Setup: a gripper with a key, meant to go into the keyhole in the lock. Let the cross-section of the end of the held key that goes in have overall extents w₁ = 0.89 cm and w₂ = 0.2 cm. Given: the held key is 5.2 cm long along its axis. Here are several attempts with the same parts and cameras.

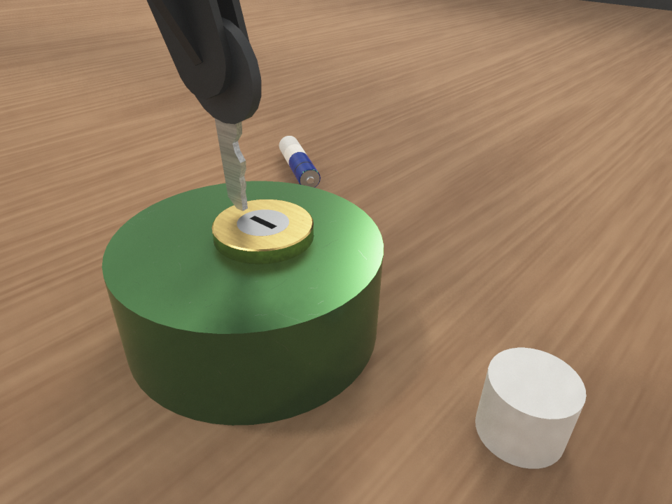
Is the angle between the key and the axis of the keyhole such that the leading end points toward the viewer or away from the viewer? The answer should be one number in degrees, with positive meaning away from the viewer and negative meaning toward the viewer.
1

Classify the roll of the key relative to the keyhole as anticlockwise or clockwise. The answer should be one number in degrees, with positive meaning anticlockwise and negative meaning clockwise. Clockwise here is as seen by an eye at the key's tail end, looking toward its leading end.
0

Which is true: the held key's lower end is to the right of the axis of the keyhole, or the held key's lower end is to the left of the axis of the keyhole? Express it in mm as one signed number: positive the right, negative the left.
-5.6

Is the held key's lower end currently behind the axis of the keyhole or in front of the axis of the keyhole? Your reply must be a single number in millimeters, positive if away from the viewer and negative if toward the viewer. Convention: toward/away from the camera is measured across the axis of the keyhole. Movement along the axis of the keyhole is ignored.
6.1

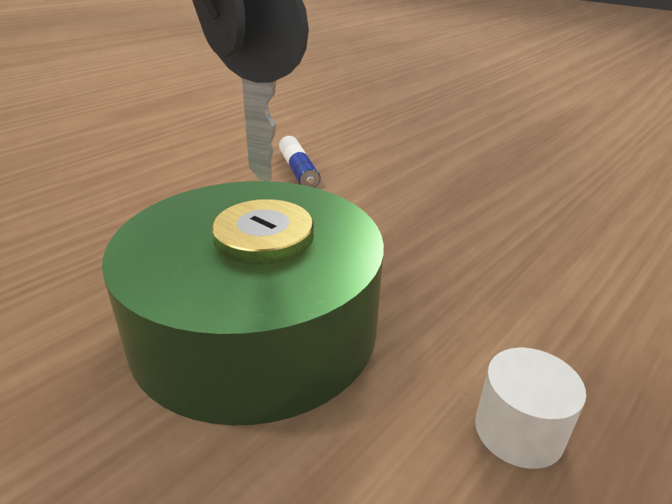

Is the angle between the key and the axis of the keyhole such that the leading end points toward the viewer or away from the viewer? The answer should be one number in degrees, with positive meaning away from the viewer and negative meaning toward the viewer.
0

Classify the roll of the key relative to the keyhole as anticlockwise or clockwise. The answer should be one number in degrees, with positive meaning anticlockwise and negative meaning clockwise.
16

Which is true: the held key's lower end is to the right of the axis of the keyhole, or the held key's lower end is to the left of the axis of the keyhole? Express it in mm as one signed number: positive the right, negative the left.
1.4

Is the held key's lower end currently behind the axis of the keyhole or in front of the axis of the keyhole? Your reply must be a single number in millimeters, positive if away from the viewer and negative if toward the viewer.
0.7

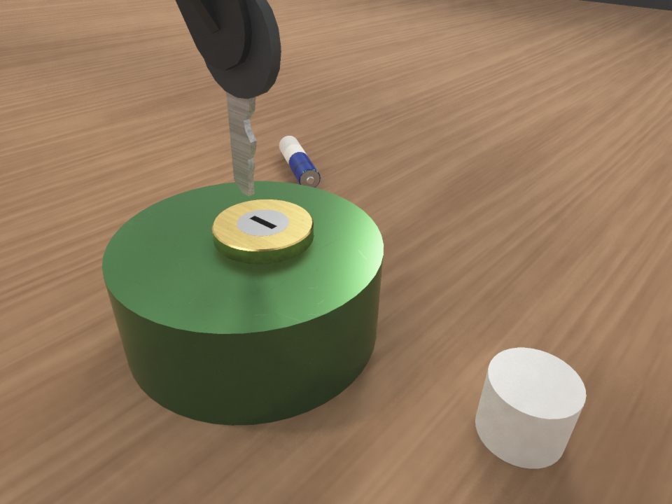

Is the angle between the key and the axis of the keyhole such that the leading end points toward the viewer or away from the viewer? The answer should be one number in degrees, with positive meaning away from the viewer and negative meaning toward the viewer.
1

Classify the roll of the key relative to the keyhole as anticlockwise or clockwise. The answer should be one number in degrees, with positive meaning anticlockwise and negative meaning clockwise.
-2

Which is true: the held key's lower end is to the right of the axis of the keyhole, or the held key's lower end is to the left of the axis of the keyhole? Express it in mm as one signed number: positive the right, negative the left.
-3.5

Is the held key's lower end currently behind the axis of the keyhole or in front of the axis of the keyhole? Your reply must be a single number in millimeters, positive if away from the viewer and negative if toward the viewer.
-2.0

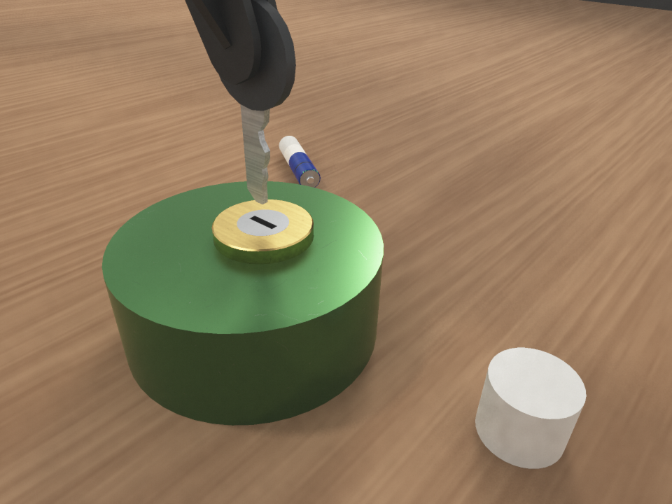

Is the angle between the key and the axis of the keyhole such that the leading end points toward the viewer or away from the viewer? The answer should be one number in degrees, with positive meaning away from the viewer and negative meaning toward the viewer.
0

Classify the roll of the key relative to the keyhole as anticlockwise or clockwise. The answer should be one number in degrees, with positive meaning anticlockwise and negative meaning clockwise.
0

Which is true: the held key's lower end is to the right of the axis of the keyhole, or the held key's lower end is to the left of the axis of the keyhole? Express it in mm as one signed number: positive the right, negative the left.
0.0

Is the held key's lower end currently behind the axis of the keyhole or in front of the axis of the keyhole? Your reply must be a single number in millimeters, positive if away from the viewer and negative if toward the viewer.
0.0

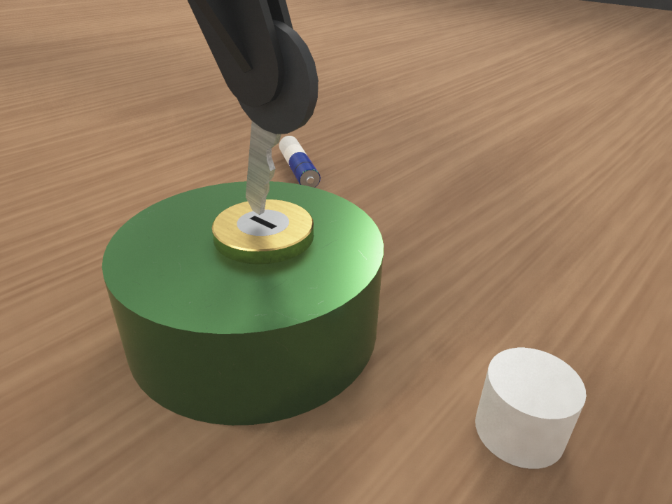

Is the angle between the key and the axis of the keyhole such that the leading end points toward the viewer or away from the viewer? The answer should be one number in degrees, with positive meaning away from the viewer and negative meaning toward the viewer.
8

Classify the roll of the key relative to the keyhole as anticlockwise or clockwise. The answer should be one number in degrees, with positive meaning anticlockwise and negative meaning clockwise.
2

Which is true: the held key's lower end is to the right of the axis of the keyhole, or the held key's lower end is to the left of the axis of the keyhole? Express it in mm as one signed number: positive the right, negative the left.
-1.1

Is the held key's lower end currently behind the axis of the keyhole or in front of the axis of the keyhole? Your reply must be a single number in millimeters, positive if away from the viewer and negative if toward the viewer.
0.8

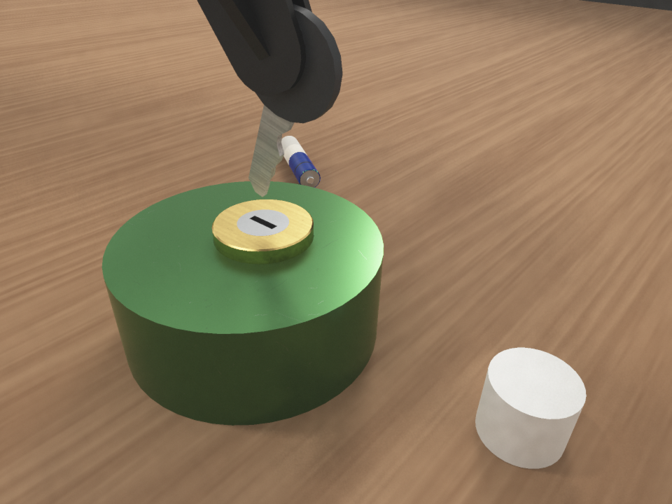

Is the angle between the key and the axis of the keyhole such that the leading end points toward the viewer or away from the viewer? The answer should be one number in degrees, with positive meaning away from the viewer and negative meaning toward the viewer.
15

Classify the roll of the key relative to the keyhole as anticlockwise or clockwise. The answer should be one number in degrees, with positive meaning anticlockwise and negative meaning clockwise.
7

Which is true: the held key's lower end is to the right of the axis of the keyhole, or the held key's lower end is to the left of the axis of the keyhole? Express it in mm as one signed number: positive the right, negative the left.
-0.1

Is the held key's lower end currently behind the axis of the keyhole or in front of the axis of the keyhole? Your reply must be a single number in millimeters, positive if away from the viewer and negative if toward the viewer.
2.2

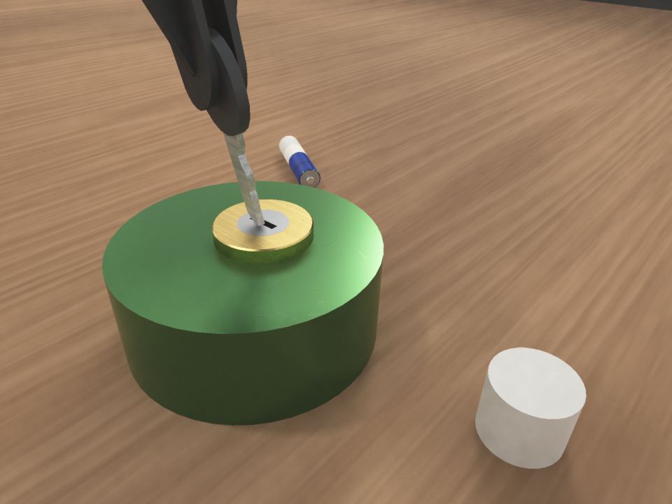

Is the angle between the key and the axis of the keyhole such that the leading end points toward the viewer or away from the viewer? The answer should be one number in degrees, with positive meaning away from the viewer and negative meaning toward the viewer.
-4

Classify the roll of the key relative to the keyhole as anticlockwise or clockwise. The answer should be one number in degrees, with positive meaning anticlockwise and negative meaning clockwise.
-16

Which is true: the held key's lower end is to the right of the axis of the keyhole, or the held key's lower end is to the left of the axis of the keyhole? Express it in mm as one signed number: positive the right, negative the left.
-1.0

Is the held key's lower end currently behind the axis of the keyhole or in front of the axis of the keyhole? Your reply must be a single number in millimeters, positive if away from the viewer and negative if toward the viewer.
-1.7

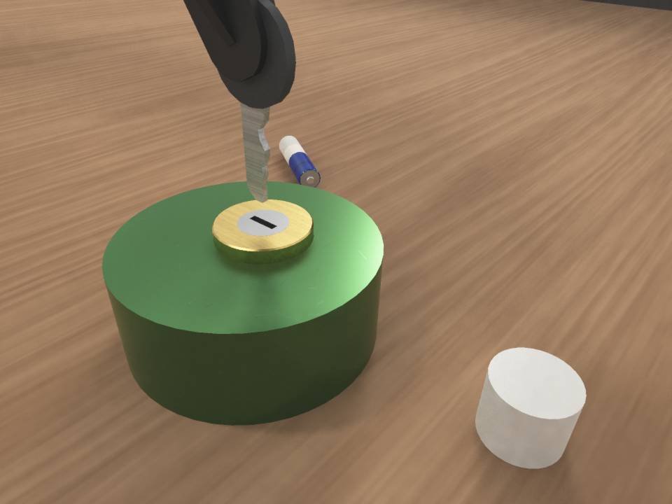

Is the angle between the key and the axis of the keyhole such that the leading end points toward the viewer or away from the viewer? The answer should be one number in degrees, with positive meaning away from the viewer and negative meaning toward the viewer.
0

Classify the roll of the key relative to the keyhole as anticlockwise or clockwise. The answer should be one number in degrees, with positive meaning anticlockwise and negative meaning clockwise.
0

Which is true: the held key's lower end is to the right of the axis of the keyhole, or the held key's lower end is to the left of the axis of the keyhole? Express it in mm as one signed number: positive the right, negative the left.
0.0

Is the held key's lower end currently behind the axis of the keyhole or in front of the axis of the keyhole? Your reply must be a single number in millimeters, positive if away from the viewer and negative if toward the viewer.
0.0
